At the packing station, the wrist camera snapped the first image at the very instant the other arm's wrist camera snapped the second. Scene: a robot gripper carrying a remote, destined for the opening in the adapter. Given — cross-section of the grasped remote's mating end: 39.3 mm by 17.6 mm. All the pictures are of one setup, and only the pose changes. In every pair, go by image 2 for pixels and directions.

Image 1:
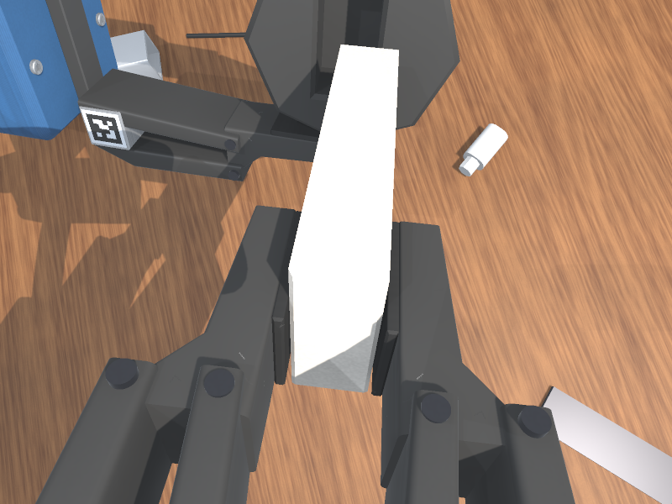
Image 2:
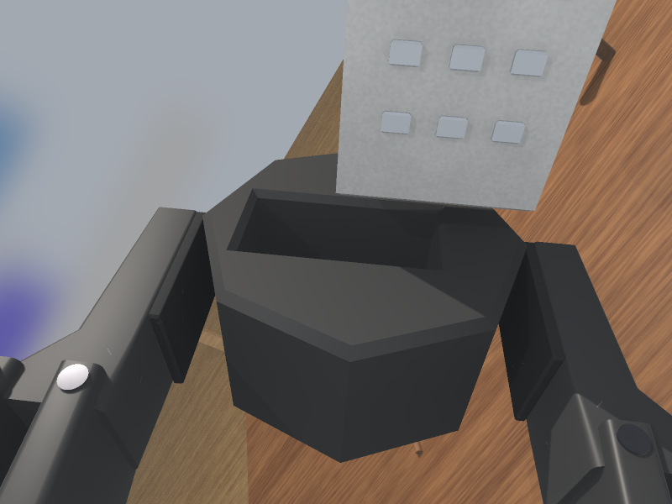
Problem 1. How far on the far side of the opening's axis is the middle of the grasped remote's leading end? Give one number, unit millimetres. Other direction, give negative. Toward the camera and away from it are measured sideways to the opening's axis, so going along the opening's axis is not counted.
8.5

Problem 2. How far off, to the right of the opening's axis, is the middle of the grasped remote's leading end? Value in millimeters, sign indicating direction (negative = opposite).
17.2

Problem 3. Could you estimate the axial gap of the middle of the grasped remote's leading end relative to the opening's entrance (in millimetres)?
8.2

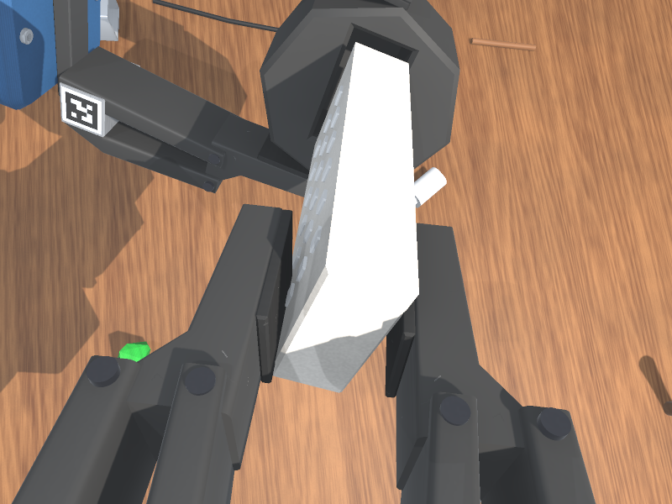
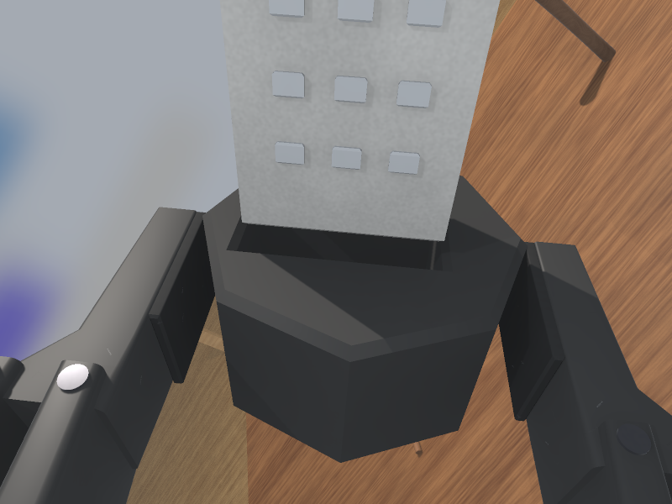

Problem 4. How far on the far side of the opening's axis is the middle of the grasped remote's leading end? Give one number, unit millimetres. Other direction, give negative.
0.3

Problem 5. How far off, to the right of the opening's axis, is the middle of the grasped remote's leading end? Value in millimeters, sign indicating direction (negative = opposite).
0.3

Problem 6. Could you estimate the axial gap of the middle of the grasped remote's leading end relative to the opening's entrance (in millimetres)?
4.0

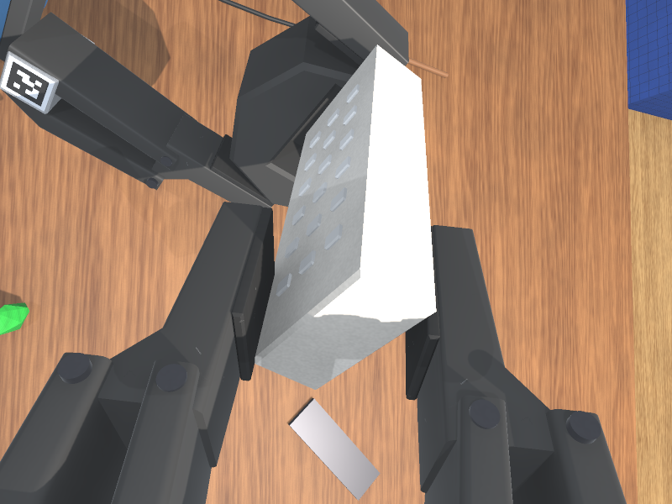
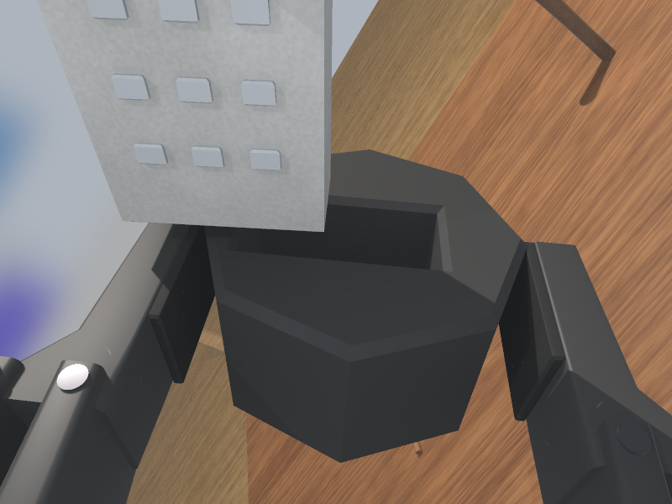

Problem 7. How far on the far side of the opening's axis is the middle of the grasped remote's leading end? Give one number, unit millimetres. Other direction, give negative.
2.9

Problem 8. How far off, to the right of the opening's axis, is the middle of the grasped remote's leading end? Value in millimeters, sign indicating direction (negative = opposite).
-22.9

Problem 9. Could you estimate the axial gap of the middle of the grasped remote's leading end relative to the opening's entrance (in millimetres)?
4.8

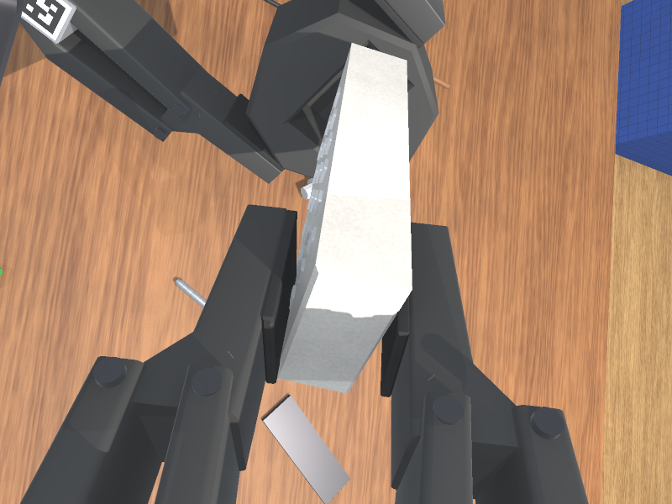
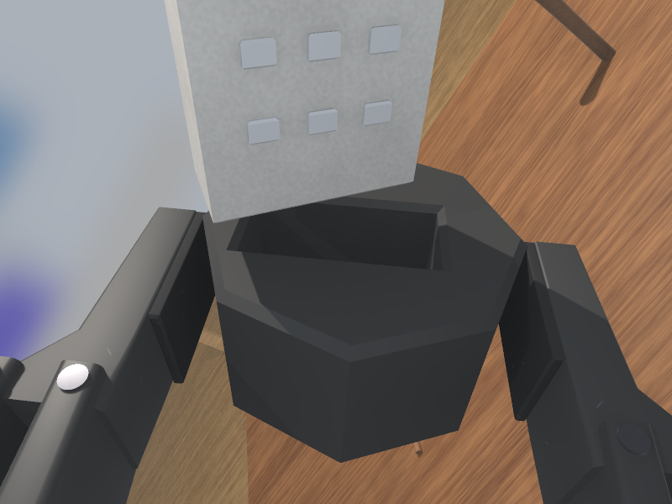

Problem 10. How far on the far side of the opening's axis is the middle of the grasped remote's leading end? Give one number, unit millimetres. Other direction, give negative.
0.1

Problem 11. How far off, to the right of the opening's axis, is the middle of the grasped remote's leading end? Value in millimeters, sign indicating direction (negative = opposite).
-8.3

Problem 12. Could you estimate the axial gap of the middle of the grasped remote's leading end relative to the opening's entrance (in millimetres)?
11.2

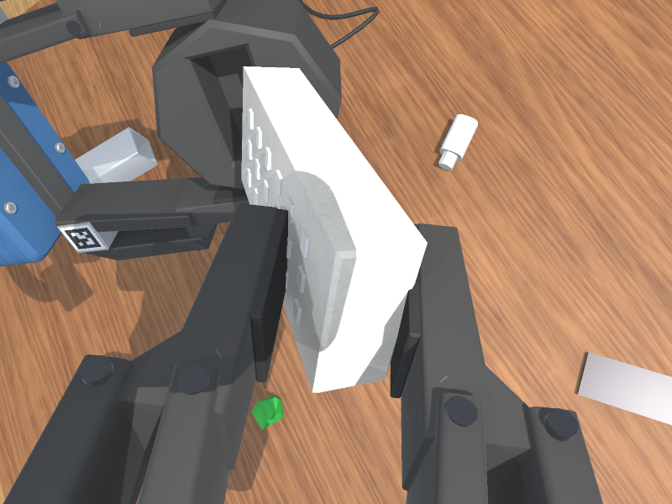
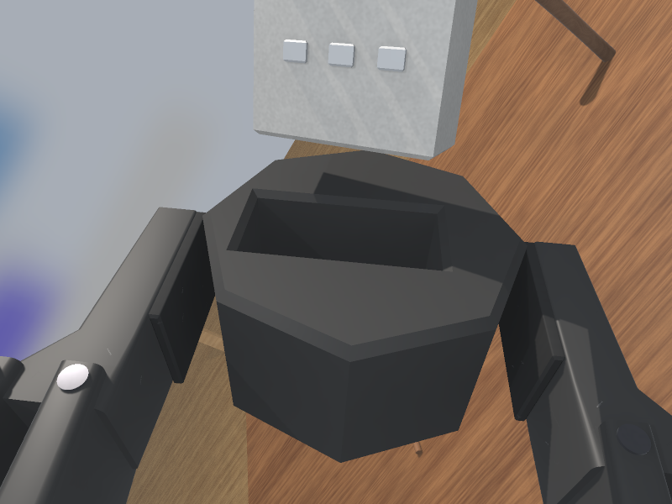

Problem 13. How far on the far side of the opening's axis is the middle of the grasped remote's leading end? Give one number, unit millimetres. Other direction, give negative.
12.1

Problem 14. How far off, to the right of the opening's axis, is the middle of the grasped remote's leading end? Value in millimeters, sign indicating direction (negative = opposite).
1.0

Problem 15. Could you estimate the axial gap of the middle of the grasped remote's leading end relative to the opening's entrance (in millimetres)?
13.7

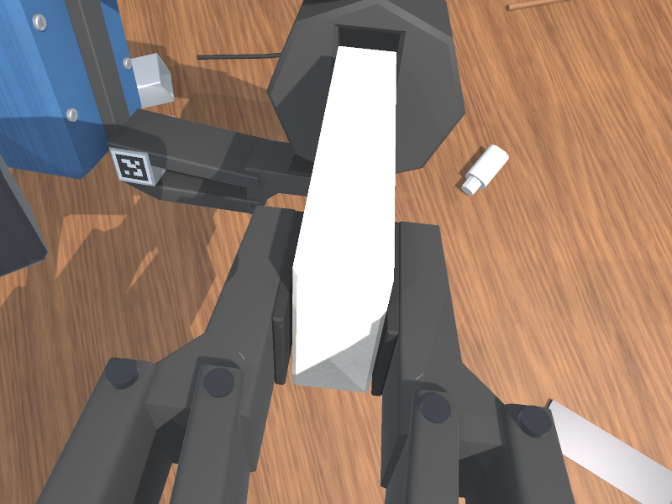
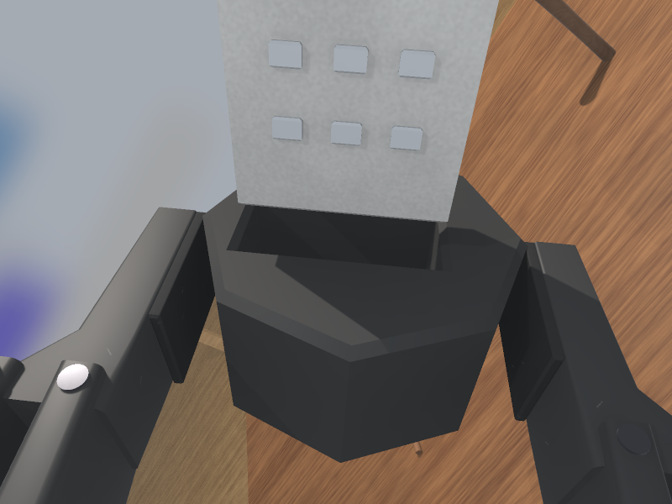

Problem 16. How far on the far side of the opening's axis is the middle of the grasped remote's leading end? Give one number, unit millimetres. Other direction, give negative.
0.0

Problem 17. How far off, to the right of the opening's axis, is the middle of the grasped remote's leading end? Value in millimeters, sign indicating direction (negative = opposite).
0.0

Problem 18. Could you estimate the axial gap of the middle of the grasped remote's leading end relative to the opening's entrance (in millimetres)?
8.9
